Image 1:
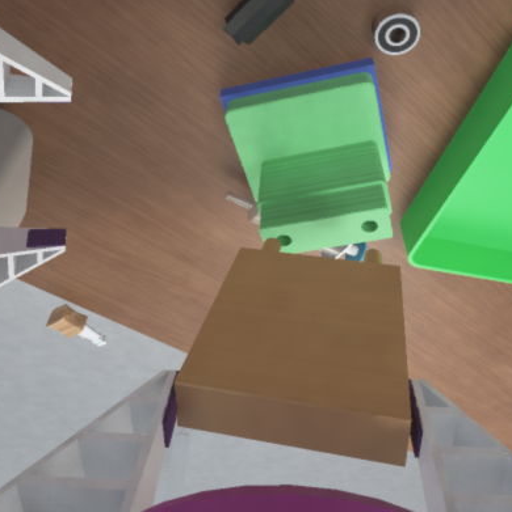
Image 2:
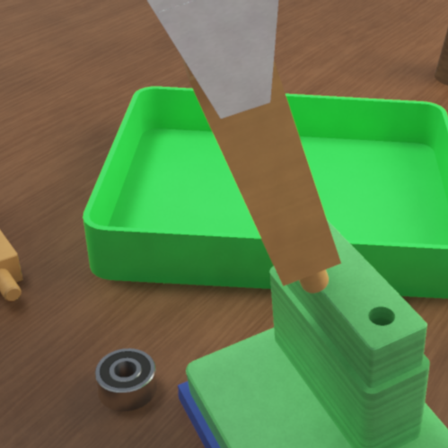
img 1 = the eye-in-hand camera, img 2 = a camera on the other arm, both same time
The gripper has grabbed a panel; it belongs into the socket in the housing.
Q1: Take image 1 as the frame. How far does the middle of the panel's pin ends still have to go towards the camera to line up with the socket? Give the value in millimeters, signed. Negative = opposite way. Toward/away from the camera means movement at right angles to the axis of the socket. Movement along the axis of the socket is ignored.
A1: -16.0
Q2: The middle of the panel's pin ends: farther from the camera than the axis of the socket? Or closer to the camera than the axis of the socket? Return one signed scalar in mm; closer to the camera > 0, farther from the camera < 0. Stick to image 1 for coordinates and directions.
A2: 16.0
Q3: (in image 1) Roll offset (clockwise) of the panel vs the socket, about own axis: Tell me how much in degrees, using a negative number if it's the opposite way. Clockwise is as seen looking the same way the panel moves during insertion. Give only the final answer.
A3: 14
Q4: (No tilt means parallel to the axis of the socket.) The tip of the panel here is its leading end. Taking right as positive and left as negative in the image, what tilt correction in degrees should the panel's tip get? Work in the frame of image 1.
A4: -8°
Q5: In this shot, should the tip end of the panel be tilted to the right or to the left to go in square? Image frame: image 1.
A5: It should be tilted to the left.
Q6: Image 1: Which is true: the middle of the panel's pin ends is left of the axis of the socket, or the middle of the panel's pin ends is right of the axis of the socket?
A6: left
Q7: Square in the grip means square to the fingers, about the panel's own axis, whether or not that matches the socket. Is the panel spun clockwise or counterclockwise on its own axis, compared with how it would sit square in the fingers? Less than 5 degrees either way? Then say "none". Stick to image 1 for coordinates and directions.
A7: none
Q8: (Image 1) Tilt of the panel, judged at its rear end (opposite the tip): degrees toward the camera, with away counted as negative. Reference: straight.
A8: 16°
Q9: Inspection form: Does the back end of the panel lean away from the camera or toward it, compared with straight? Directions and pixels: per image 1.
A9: The back end leans 16° toward the camera.
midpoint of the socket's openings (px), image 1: [326, 233]
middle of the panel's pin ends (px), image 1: [322, 250]
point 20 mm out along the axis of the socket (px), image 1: [328, 268]
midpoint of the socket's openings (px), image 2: [344, 275]
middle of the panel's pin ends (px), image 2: [293, 227]
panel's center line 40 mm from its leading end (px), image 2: [252, 121]
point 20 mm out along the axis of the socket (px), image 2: [345, 222]
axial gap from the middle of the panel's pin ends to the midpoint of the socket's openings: 24.7 mm
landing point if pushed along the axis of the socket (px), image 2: [296, 293]
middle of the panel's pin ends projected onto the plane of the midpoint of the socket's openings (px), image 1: [319, 207]
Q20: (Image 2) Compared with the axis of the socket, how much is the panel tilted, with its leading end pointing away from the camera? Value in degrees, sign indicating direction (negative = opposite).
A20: 13
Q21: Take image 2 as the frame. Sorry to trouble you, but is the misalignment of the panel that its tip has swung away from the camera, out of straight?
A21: Yes
